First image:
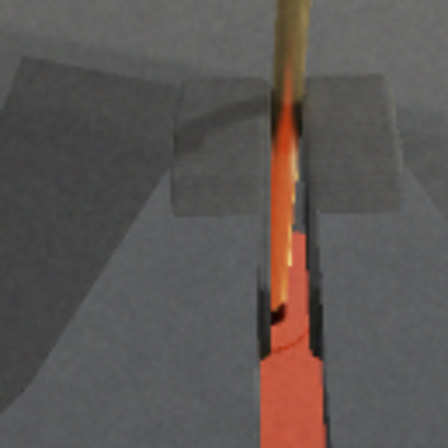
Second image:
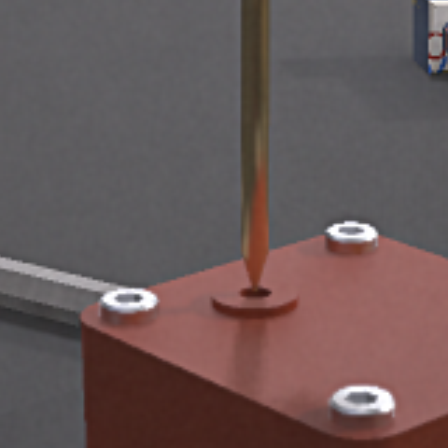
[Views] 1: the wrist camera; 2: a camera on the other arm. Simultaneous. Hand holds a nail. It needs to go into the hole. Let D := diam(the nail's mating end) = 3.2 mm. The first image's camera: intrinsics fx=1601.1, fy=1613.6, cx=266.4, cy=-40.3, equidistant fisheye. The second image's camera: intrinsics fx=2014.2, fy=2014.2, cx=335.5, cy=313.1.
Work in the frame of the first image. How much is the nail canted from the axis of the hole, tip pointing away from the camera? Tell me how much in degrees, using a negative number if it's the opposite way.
-1
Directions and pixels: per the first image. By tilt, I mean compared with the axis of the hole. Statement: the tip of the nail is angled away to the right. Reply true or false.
false
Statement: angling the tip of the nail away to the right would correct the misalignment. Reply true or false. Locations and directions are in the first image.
true
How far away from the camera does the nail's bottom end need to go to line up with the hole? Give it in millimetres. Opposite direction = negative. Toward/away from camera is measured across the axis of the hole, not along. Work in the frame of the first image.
-0.1
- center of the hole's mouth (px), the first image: (272, 311)
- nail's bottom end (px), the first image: (272, 310)
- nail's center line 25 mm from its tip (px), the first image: (279, 218)
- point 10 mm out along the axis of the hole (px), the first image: (271, 278)
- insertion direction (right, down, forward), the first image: [0.02, 0.60, 0.80]
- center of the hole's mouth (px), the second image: (255, 292)
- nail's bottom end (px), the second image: (254, 291)
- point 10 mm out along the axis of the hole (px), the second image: (254, 211)
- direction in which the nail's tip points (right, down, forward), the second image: [-0.02, 0.95, 0.32]
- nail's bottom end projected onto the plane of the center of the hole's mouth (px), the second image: (254, 292)
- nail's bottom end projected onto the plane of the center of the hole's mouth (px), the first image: (272, 311)
